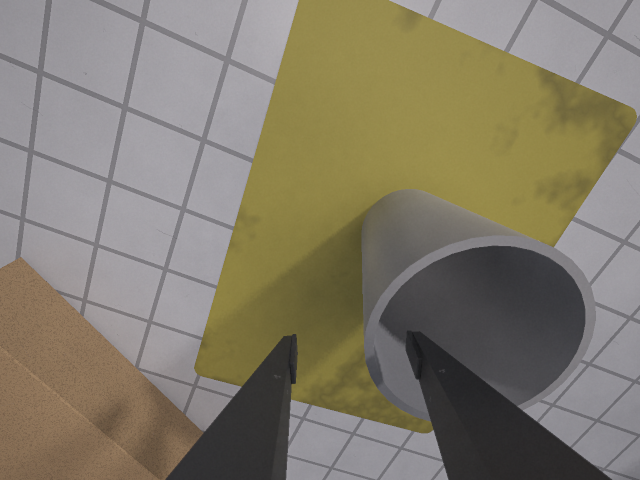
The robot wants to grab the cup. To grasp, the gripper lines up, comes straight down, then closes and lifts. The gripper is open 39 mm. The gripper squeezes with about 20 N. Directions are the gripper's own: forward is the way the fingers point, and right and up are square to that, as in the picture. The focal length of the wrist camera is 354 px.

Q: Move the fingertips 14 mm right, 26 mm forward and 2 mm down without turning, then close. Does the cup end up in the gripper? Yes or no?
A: Yes

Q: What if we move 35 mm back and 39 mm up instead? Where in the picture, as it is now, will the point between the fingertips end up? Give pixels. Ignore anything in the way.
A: (366, 299)

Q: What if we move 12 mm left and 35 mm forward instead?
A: (316, 292)

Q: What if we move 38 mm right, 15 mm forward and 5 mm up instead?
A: (444, 302)

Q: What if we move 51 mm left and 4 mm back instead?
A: (207, 354)
